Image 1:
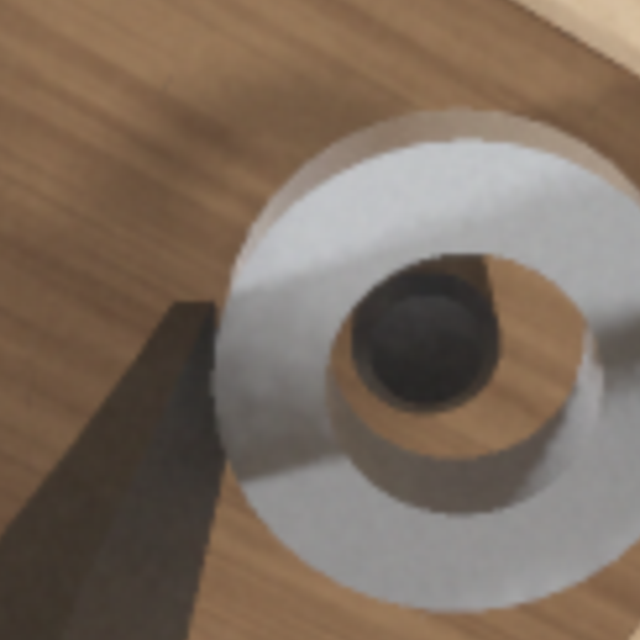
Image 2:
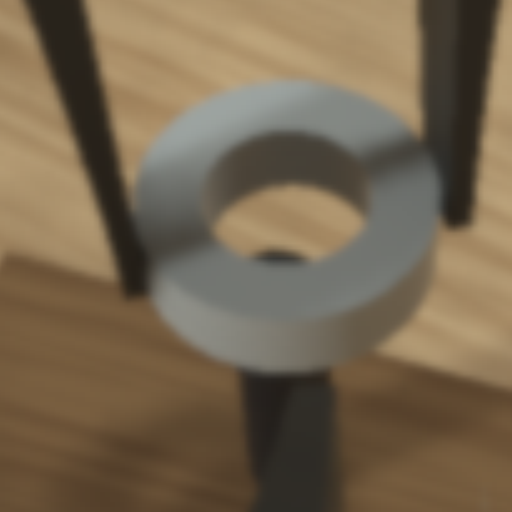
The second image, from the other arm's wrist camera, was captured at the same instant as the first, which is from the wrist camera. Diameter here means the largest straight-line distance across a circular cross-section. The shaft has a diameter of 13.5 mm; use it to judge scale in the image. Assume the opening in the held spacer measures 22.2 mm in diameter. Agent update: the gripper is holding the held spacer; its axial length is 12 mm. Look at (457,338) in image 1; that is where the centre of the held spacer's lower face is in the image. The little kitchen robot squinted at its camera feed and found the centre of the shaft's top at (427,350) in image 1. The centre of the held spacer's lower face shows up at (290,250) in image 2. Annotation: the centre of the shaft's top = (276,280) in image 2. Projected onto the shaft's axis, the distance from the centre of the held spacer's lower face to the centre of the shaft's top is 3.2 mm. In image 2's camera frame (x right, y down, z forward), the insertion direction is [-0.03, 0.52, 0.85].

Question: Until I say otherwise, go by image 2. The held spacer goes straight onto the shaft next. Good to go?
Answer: Yes. It's lined up and straight, so slide it straight on.
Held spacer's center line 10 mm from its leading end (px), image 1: (463,380)
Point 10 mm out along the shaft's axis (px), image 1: (431,391)
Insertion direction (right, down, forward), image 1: [-0.06, -0.34, 0.94]
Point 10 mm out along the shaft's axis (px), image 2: (272,235)
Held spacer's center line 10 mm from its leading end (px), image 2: (287,203)
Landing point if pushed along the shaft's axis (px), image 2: (291,265)
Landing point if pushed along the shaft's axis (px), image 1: (455,326)
